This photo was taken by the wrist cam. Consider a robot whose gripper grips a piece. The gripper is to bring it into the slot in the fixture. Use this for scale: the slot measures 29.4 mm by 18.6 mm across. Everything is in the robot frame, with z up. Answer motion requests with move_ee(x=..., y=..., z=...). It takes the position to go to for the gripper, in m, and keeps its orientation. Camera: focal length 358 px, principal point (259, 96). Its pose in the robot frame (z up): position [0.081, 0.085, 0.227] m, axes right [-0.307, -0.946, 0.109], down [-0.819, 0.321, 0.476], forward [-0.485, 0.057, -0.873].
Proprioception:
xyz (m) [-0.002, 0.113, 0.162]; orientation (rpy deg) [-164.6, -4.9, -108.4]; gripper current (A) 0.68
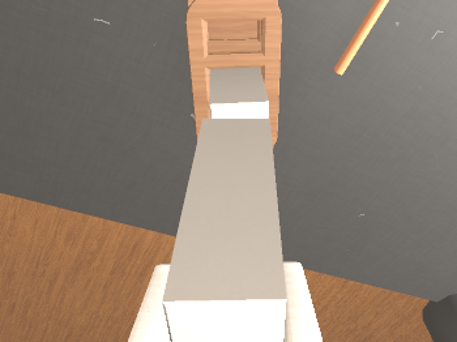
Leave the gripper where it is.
move_ee(x=-0.002, y=0.113, z=0.162)
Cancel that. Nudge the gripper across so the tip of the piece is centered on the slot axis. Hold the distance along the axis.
move_ee(x=0.020, y=0.103, z=0.162)
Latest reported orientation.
[-164.6, -4.9, -108.4]
